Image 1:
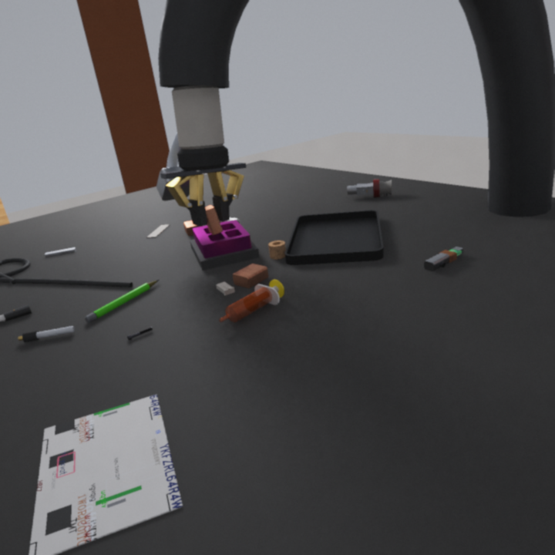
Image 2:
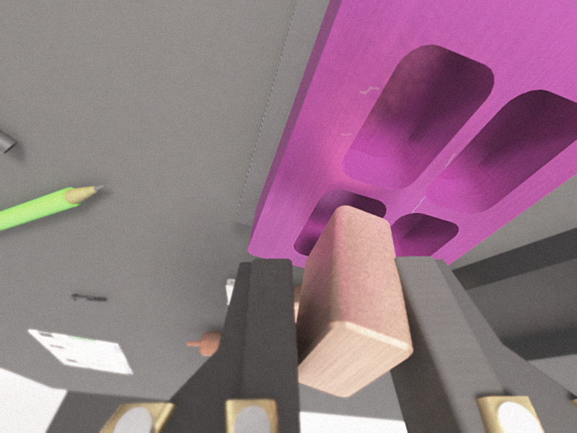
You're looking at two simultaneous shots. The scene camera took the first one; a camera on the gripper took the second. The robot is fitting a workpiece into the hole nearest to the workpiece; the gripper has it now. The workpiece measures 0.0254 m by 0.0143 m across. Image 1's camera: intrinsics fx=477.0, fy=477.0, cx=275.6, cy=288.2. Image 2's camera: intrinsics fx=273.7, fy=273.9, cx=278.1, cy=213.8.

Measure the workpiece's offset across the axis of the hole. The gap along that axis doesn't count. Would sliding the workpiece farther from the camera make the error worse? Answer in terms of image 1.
Yes
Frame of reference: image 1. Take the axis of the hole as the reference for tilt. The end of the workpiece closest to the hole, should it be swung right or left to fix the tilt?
It should be swung left.
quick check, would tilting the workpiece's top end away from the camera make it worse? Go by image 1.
yes
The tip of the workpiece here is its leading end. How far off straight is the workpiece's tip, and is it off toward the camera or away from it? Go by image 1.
4.2°, toward the camera
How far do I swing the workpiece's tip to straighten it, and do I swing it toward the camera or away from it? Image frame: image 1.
4.2°, away from the camera
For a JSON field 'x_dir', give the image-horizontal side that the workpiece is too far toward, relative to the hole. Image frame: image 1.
right
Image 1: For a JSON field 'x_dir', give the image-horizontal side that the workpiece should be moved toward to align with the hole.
left
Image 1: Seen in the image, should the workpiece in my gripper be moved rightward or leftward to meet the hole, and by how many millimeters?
Leftward, 1.0 mm
